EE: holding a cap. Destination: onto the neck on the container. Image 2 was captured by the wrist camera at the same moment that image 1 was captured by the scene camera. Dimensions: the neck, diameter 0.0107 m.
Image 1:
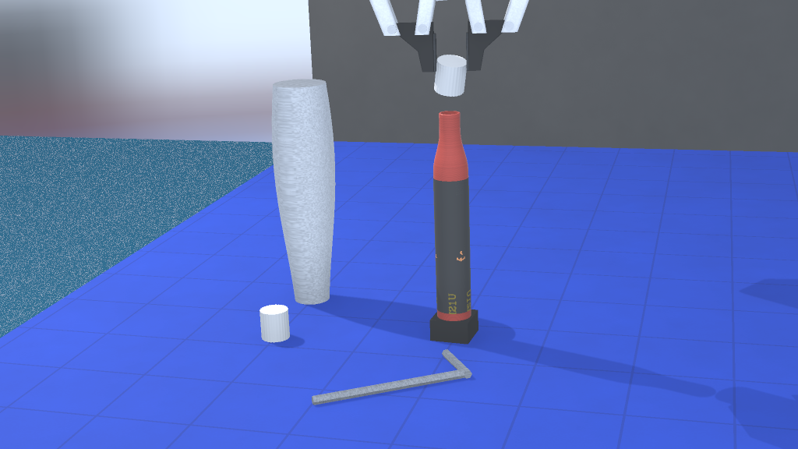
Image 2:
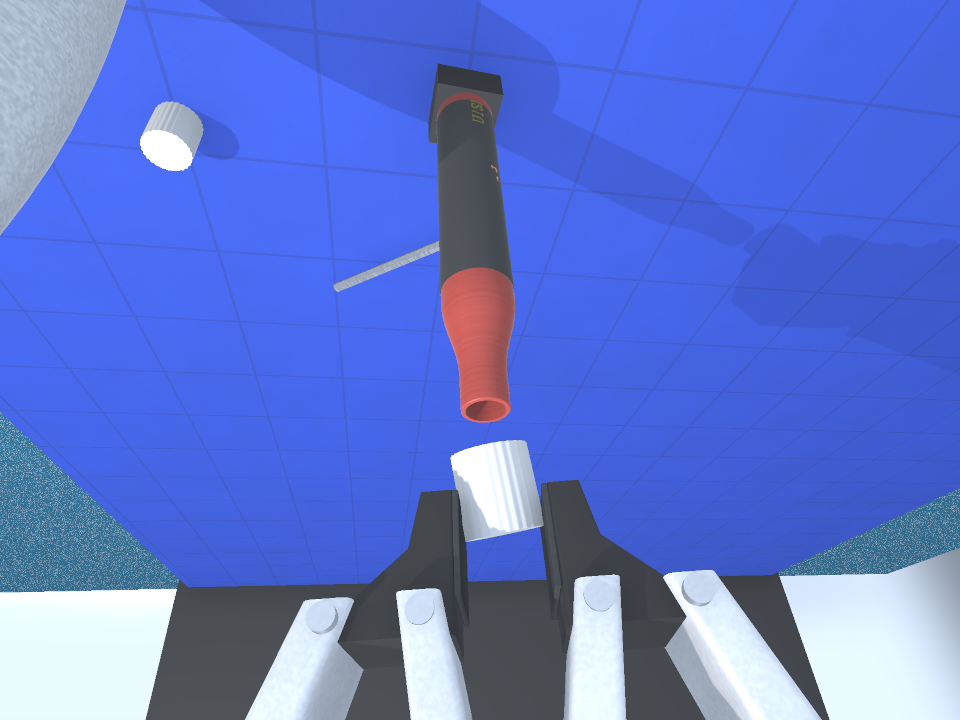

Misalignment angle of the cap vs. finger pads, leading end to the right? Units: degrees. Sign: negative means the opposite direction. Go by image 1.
-7
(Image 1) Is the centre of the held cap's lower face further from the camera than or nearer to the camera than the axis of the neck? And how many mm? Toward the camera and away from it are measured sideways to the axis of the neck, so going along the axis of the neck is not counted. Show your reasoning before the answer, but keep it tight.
Image 1: leading end at (449, 89), neck at (449, 112)
Image 2: leading end at (488, 450), neck at (485, 411)
Let g be the gap along the axis, d the offset away from image 1's camera, and s the offset to the right in image 1
s ≈ 0.1 mm
In image 1 it looks 11.5 mm out along the axis: 0.98 g + 0.19 d = 11.5
In image 2 it looks 7.7 mm out along the axis: 0.87 g - 0.49 d - 0.01 s = 7.7
Solving: g = 11.0 mm, d = 3.8 mm
Answer: further, 3.8 mm
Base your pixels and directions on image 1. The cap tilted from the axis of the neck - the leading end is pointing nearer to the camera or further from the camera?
further
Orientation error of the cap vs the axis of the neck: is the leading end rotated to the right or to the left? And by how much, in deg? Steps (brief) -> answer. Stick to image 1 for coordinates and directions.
Leading end at (449, 89)
10 mm back along its center line: (450, 71)
If it were straight, that would be at (448, 70)
The difference has a component of 2.4 px to the right
At about 2.0 px/mm, that's 2.4 / 2.0 = 1.2 mm
Its tail end leans asin(1.2 / 10) = 7° that way, so its leading end points to the left
Answer: left, 7°
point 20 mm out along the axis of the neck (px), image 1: (448, 73)
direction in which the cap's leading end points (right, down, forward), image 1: [-0.08, 0.84, 0.54]
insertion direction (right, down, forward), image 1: [0.04, 0.96, 0.28]
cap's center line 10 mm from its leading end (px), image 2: (499, 501)
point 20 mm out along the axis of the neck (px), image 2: (492, 501)
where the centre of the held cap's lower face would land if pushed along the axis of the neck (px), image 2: (485, 402)
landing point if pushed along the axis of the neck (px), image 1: (449, 111)
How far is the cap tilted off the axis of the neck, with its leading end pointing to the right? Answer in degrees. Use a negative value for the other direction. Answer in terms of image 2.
-7
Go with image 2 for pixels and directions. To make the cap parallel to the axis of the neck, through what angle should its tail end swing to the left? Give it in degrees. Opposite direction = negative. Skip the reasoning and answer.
7
